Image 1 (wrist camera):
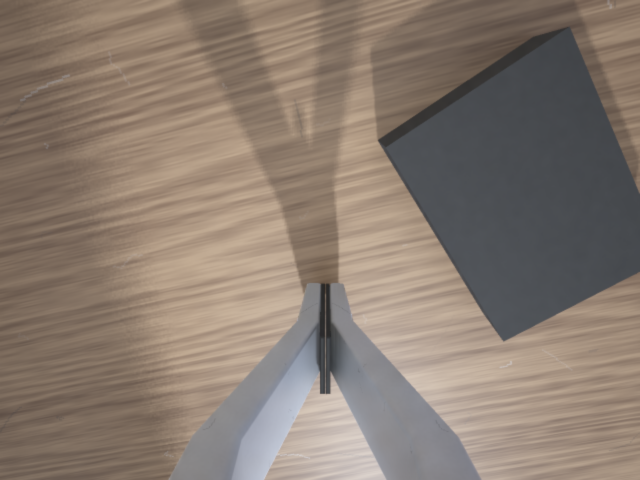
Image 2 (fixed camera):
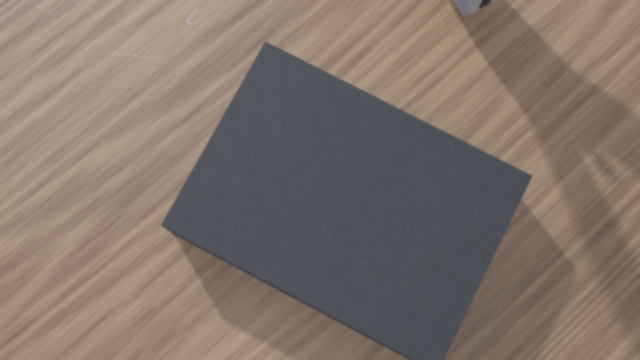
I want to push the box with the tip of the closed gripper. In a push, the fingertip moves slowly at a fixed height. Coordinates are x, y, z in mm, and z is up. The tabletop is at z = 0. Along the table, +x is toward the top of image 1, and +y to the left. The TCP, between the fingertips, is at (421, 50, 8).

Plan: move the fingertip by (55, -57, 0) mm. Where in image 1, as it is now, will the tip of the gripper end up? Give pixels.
(502, 157)

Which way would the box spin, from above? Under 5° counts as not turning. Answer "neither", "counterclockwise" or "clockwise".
clockwise

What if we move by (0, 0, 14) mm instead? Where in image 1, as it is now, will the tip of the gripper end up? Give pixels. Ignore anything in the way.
(325, 327)
